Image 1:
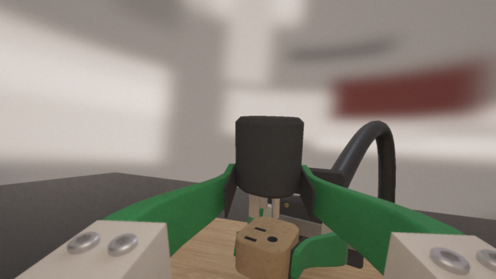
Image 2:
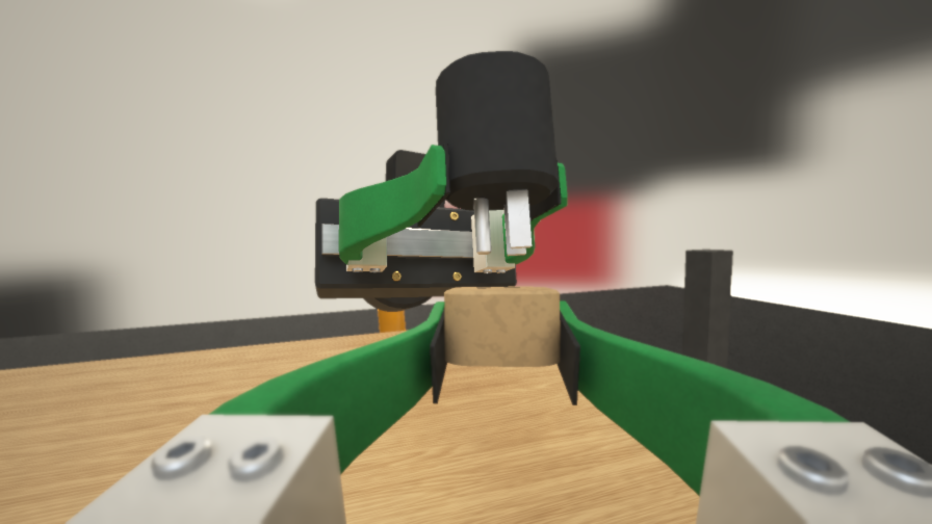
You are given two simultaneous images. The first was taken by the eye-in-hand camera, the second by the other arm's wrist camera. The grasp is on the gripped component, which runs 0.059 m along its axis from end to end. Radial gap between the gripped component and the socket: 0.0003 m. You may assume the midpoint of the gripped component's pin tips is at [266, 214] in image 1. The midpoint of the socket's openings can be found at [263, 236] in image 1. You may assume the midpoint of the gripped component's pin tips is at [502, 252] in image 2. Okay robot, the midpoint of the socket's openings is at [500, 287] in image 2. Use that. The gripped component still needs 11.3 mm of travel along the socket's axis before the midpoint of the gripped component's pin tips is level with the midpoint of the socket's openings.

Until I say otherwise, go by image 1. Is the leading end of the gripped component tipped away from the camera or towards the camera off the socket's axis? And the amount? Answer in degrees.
away, 7.5°

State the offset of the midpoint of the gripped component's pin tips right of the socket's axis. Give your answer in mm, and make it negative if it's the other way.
+1.4

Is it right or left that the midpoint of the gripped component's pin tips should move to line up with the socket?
left

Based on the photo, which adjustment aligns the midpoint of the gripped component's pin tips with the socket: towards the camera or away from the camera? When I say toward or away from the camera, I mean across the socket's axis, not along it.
towards
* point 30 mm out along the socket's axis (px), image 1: [264, 186]
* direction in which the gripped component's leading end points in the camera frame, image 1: [-0.01, 0.98, 0.20]
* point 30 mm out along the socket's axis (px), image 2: [500, 197]
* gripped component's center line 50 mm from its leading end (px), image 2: [492, 106]
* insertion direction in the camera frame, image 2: [0.01, 1.00, 0.00]
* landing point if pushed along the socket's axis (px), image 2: [502, 288]
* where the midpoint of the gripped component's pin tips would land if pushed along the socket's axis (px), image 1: [265, 232]

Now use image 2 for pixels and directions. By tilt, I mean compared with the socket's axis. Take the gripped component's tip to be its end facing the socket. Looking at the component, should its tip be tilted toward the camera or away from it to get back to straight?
away

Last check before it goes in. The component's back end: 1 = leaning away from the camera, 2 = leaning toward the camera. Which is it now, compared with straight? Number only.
1

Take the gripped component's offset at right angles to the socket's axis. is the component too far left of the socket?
no

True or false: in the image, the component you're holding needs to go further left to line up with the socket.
True
